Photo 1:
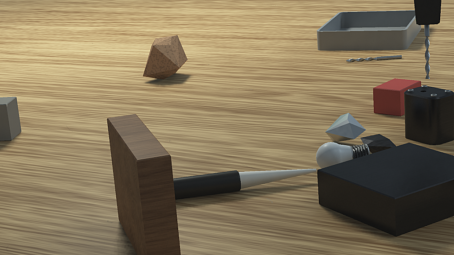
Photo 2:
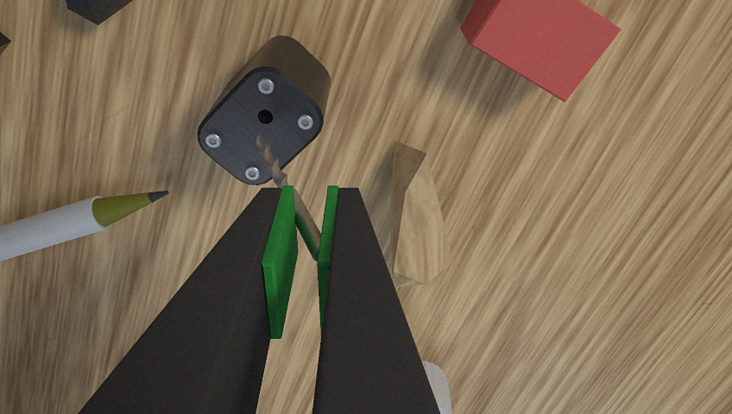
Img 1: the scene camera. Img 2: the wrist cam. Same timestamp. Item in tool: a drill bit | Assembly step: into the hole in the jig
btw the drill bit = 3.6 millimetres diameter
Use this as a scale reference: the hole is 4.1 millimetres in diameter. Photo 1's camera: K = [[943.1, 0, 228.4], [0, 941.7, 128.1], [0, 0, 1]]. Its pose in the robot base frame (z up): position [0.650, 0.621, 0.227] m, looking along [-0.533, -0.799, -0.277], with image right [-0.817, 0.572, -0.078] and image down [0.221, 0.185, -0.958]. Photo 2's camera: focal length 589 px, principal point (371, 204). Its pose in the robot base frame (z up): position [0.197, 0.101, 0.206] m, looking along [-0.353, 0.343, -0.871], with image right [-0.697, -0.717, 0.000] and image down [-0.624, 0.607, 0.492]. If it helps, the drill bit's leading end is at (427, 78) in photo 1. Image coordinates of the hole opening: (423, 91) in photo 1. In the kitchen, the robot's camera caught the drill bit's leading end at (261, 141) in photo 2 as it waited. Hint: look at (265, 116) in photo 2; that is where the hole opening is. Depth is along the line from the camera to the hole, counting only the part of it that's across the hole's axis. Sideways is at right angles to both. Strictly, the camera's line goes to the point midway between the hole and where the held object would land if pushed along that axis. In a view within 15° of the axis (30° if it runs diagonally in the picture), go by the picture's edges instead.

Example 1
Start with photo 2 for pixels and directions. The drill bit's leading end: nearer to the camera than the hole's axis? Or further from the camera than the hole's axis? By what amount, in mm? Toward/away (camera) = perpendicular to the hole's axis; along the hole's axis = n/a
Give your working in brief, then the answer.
Photo 2: leading end at (261, 141), hole at (265, 116)
Photo 1: leading end at (427, 78), hole at (423, 91)
Let g be the gap along the axis, d the offset away from photo 2's camera, and s the offset to the right in photo 2
s ≈ 1.4 mm
In photo 2 it looks 6.1 mm out along the axis: 0.4 g + 0.92 d - 0.01 s = 6.1
In photo 1 it looks 8.6 mm out along the axis: 0.97 g - 0.1 d + 0.23 s = 8.6
Solving: g = 8.8 mm, d = 2.8 mm
=> further, 2.8 mm

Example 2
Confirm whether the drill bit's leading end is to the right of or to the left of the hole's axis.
right
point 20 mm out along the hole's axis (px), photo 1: (422, 63)
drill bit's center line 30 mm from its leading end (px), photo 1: (427, 36)
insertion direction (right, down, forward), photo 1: [0.08, 0.96, 0.28]
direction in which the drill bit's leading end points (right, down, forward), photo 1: [0.00, 1.00, -0.08]
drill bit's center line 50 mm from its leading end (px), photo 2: (315, 242)
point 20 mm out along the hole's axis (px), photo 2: (252, 147)
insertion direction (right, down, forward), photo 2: [0.00, -0.49, 0.87]
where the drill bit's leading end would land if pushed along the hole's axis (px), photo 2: (266, 127)
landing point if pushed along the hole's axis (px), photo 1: (427, 91)
